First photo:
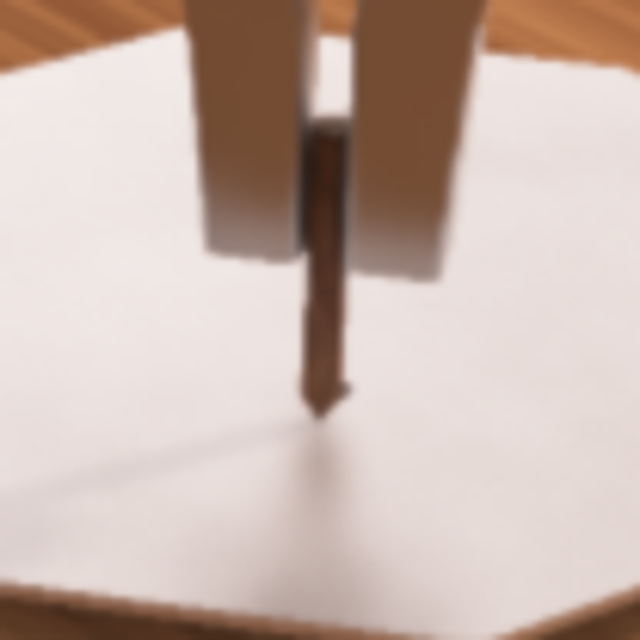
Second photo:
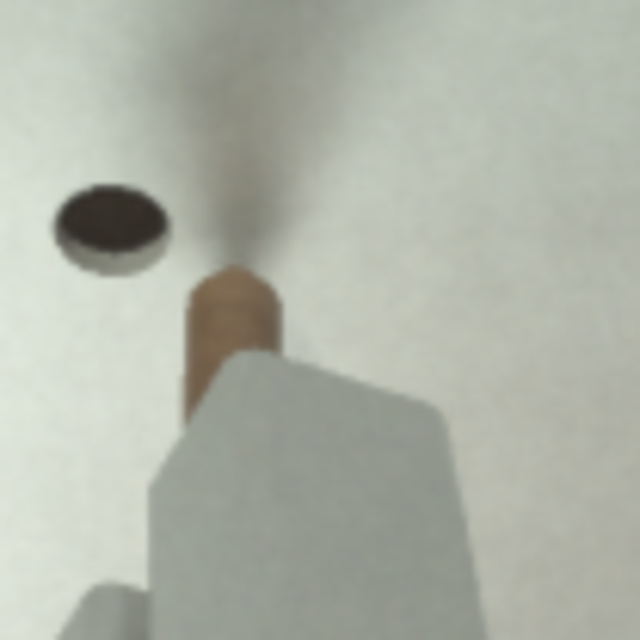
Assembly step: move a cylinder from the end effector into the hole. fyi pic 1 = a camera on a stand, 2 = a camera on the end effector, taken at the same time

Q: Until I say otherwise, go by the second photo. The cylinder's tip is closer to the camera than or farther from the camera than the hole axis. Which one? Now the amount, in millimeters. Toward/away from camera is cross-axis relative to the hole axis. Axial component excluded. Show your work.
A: The second photo: tip at [235, 271], hole at [112, 231]
The first photo: tip at [319, 417], hole at [327, 389]
Let g be the gap along the axis, d the offset away from the second photo's camera, and s the offset to the right in the second photo
s ≈ 5.7 mm
In the second photo it looks 1.3 mm out along the axis: 0.63 g + 0.78 d - 0.02 s = 1.3
In the first photo it looks -2.9 mm out along the axis: 0.86 g - 0.1 d - 0.5 s = -2.9
Solving: g = 0.1 mm, d = 1.7 mm
Answer: 1.7 mm farther
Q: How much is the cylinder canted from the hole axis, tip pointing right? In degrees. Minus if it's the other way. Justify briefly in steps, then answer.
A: Tip at [235, 271]
10 mm back along its center line: [231, 417]
If it were straight, that would be at [229, 418]
The difference has a component of 1.5 px right
At about 23.18 px/mm, that's 1.5 / 23.18 = 0.1 mm
Its back end leans asin(0.1 / 10) = 1° that way, so its tip points left
Answer: -1
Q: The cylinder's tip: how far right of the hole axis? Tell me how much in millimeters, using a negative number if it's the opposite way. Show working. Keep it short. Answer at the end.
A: Tip at [235, 271], hole at [112, 231]
Gap along the axis ≈ 0.2 mm
Pushed straight in, it lands at [235, 269]
Its miss has a component of 125.2 px right
Scale that way ≈ 21.86 px/mm
Offset = 125.2 / 21.86 = 5.7 mm
Answer: 5.7
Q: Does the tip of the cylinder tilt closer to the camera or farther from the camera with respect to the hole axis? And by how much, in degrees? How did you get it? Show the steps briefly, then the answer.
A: If it were straight, the cylinder would be seen about 39° from end-on
It's seen about 39° from end-on
Its back end leans 39 - 39 = 0°
Answer: 0 degrees
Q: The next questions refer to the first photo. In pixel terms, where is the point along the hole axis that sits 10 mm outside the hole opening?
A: [331, 303]
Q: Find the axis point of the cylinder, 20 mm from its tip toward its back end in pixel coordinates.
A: [328, 241]
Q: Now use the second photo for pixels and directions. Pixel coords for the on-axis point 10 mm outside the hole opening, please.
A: [99, 375]
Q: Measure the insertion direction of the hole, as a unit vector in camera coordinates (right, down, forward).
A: [0.08, -0.57, 0.82]
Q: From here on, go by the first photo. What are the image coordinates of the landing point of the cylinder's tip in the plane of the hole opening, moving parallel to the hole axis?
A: [319, 419]
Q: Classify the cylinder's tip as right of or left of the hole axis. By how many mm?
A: 0.6 mm left
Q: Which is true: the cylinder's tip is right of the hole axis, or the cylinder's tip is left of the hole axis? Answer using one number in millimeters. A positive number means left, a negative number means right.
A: 0.6
